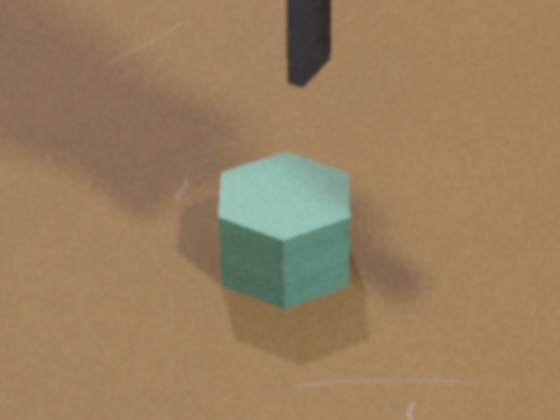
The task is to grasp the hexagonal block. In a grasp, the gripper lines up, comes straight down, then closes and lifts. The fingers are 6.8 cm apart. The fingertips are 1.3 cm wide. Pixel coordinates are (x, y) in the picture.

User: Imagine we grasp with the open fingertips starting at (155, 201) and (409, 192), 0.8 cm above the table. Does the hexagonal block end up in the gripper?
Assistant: No
